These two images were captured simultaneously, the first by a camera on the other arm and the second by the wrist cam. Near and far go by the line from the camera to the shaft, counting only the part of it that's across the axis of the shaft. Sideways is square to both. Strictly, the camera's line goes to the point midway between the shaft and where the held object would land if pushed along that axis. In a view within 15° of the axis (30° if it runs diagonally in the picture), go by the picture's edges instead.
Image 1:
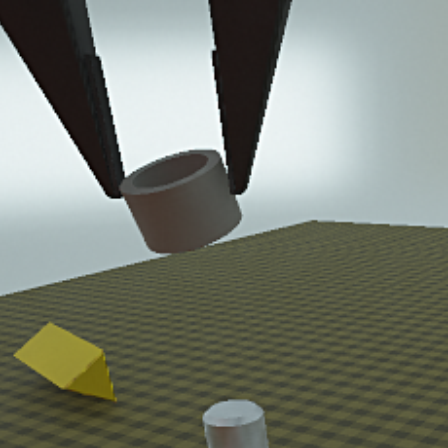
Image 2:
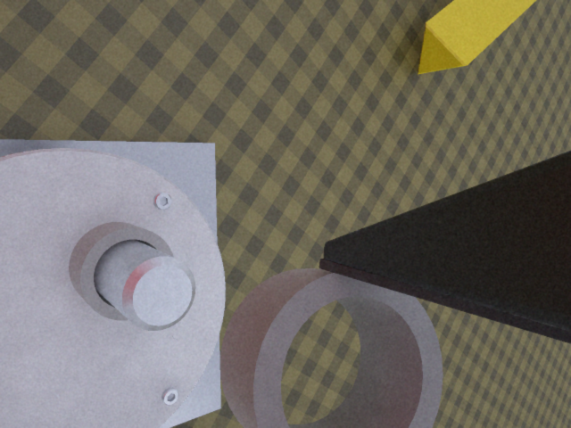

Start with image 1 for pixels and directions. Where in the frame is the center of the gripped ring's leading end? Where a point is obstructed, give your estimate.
(195, 229)

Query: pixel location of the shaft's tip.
(232, 408)

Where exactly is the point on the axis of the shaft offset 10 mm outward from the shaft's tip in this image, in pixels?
(227, 379)

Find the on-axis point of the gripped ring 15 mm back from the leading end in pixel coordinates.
(172, 175)

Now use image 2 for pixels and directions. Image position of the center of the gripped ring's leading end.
(304, 355)

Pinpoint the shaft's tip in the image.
(163, 295)

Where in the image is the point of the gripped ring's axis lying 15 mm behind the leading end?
(351, 376)

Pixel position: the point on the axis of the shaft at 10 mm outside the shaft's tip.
(179, 305)

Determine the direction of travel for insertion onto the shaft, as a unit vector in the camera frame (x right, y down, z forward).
[-0.60, -0.10, 0.80]

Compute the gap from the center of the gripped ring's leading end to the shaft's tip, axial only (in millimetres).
54.0 mm

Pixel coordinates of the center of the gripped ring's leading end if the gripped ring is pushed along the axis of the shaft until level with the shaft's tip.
(175, 283)

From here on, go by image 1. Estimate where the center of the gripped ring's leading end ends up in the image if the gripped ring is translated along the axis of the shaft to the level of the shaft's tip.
(224, 405)

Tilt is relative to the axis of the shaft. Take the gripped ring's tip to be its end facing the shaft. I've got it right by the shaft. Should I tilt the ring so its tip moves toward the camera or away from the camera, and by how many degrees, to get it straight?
Tip toward the camera, 12°

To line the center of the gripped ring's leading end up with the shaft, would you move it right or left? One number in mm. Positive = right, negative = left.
2.4

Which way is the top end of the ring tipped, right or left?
It's tipped left.

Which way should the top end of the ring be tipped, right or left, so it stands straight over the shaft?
It should be tipped right.

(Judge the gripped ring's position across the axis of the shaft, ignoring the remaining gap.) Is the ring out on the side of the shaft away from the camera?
Yes
